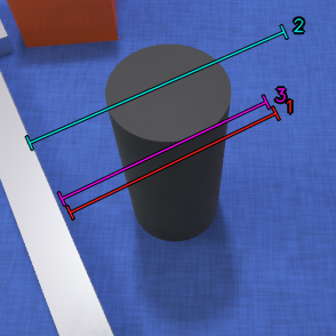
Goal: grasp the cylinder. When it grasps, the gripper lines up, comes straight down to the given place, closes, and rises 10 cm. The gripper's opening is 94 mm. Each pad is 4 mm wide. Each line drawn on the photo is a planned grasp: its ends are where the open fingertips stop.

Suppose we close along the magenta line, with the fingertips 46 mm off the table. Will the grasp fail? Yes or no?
No
